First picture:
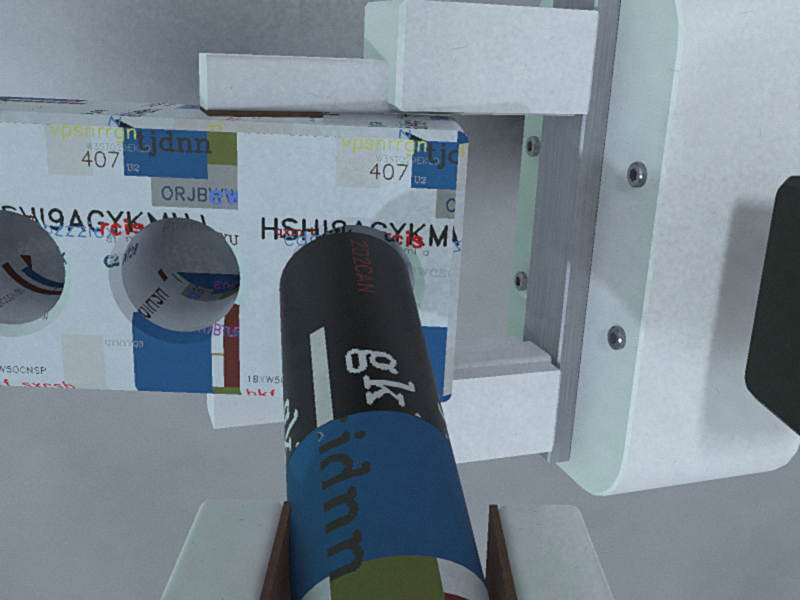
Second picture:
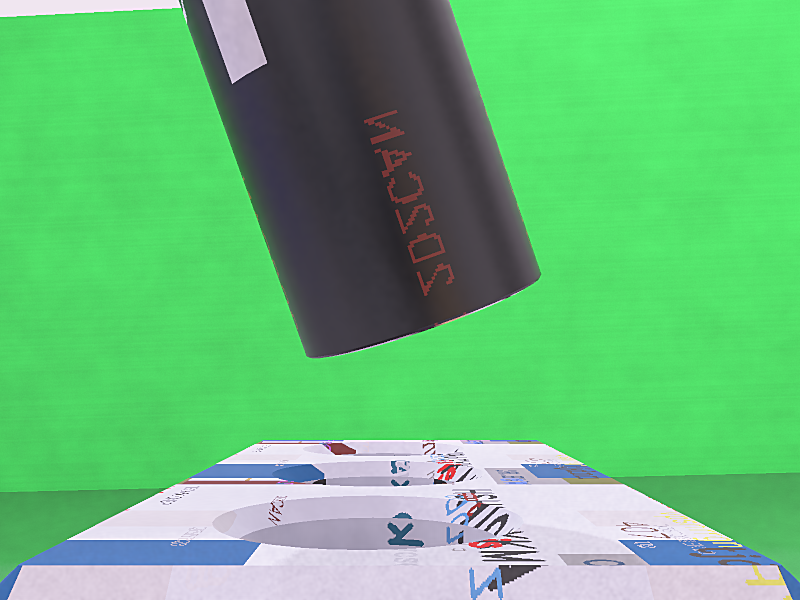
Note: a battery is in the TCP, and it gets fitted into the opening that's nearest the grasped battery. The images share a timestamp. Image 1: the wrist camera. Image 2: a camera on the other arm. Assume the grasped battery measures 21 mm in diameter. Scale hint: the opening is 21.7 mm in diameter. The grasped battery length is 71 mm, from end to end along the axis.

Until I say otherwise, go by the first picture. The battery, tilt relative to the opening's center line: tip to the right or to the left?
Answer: left

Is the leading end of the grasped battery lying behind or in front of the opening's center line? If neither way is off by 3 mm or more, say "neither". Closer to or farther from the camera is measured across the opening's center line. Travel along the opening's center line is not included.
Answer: in front

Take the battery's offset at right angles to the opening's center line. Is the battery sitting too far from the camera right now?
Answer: No

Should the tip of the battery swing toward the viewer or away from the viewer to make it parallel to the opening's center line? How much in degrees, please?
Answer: 18° away
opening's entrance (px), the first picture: (354, 285)
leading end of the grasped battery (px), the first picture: (344, 286)
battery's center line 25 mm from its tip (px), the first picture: (359, 391)
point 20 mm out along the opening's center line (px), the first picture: (348, 320)
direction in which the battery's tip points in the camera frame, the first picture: [-0.13, -0.59, 0.79]
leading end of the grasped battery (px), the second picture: (424, 317)
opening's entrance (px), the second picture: (368, 517)
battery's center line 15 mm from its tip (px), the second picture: (365, 149)
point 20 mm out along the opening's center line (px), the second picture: (369, 277)
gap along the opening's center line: 16.6 mm
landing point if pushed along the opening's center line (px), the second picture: (424, 516)
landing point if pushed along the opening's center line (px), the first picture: (350, 260)
